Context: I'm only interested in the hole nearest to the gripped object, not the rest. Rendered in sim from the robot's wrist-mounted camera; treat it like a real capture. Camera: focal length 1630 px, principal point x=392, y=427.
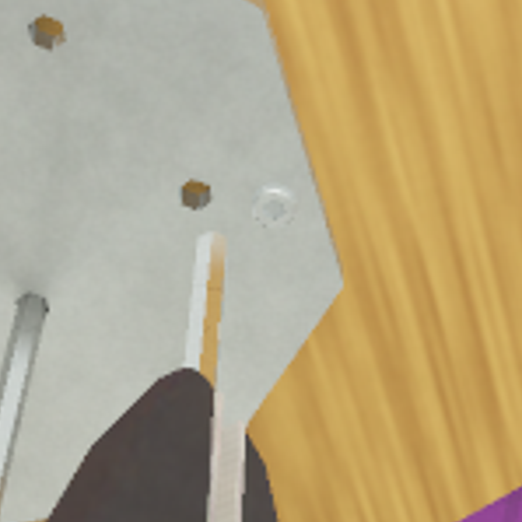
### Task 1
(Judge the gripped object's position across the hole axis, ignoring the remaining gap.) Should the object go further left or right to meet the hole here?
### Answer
left

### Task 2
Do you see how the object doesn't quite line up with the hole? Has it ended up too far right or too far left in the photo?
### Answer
It's ended up too far right.

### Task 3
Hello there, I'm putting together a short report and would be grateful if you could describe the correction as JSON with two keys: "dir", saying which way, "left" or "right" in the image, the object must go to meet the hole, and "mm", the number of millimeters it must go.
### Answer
{"dir": "left", "mm": 2}

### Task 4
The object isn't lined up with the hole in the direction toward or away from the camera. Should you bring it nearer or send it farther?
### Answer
Farther
